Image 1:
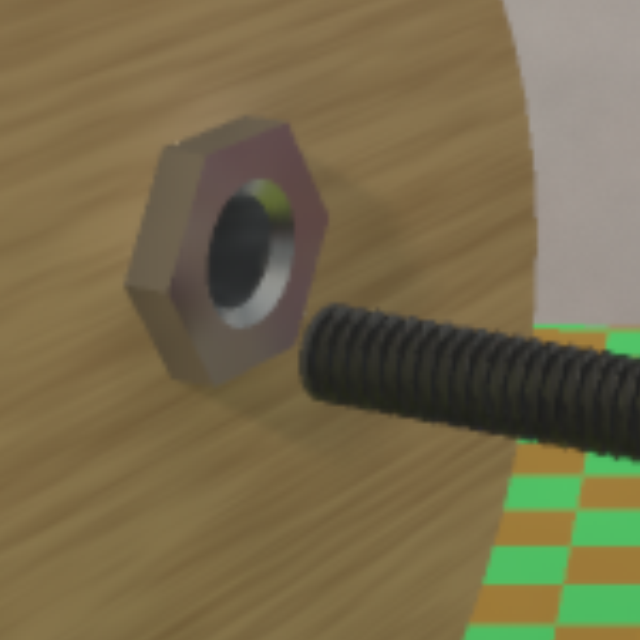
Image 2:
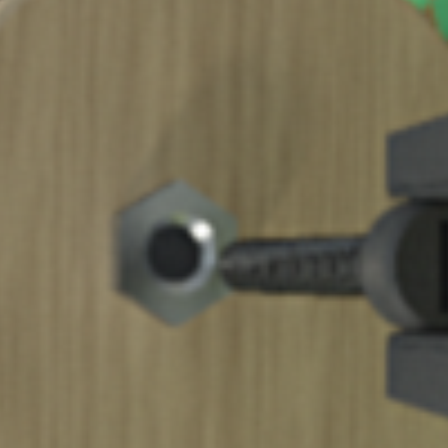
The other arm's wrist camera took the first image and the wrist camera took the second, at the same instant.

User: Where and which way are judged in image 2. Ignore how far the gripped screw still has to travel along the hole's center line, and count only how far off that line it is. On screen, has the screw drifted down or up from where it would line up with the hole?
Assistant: Down
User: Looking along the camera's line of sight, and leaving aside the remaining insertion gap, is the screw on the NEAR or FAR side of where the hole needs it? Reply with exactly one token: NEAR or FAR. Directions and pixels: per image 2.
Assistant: FAR
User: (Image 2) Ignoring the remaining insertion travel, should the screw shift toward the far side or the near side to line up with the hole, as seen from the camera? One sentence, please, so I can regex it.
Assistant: It should shift toward the near side.
